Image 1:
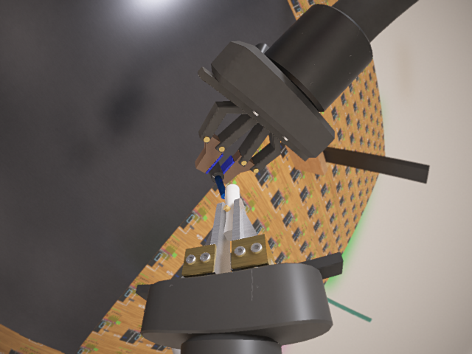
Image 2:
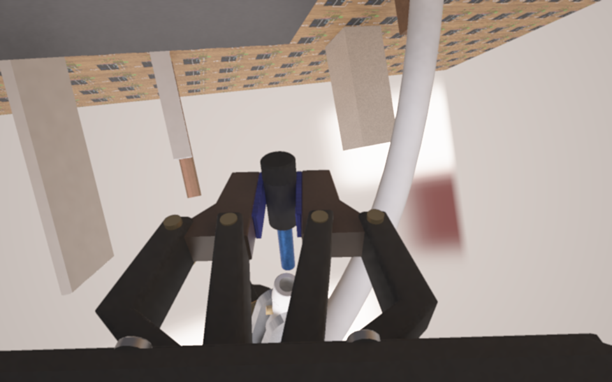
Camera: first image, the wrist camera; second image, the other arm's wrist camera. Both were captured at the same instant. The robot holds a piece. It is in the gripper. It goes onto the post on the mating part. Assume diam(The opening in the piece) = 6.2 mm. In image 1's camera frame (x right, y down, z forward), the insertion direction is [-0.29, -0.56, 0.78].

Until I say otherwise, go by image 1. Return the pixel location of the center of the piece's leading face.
(232, 189)
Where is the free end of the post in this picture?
(224, 196)
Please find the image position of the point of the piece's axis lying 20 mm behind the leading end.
(232, 209)
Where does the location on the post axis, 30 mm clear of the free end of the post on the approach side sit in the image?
(235, 225)
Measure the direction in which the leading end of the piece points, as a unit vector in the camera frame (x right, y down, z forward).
[-0.02, -0.59, 0.81]
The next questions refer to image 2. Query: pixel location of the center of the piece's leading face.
(287, 284)
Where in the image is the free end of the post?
(288, 265)
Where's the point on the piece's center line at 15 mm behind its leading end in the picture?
(282, 301)
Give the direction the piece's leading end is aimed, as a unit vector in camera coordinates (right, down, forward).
[0.17, -0.69, -0.70]
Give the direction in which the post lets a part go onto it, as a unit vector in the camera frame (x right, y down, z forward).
[-0.03, -0.82, -0.57]
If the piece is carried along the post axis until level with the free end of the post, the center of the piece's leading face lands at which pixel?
(286, 282)
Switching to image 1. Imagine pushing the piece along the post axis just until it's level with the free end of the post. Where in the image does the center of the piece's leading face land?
(231, 188)
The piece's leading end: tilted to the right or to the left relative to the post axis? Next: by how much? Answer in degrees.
15° right
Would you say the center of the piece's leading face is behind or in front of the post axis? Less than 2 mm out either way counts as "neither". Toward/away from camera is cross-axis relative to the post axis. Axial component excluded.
in front
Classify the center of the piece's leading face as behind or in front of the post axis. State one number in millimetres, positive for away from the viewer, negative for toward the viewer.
-5
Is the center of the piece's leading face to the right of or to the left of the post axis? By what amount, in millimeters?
7 mm right
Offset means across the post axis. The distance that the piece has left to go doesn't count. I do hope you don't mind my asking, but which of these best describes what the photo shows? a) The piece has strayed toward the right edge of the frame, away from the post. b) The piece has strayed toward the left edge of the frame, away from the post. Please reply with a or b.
a
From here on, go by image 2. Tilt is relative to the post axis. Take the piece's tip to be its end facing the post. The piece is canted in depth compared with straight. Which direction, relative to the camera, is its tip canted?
Toward the camera
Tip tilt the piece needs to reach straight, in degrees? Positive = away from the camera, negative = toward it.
+12°
